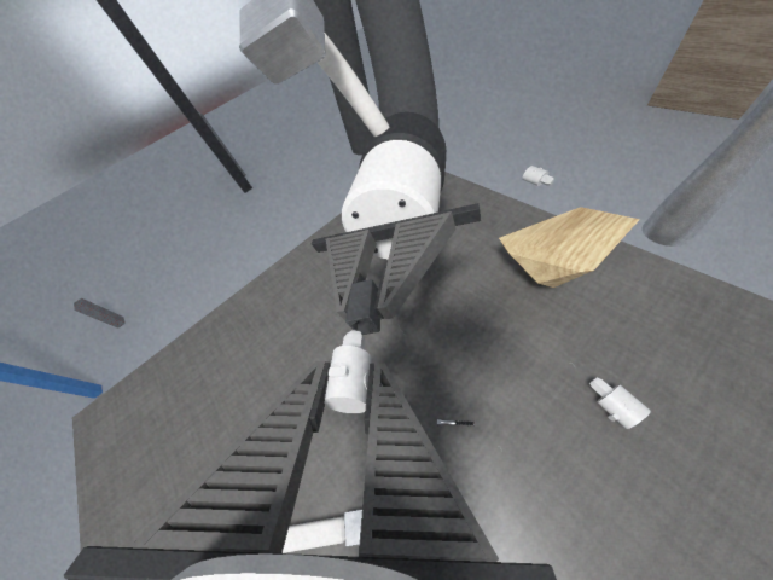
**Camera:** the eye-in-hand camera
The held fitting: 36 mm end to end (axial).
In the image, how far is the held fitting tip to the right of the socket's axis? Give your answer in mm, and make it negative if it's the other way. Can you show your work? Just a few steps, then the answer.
Leading end at (355, 334), socket at (363, 327)
Gap along the axis ≈ 0.2 mm
Pushed straight in, it lands at (355, 334)
Its miss has a component of 7.0 px to the left
Scale that way ≈ 1.93 px/mm
Offset = 7.0 / 1.93 = 3.6 mm
Final answer: -3.6
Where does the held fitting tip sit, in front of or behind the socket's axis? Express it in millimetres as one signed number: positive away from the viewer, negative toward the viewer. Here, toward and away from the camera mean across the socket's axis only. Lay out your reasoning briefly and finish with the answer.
Leading end at (355, 334), socket at (363, 327)
Gap along the axis ≈ 0.2 mm
Pushed straight in, it lands at (355, 334)
Its miss has a component of 7.6 px away from the viewer
Scale that way ≈ 1.02 px/mm
Offset = 7.6 / 1.02 = 7.5 mm
Final answer: +7.5
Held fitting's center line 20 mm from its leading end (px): (350, 370)
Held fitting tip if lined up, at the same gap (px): (363, 327)
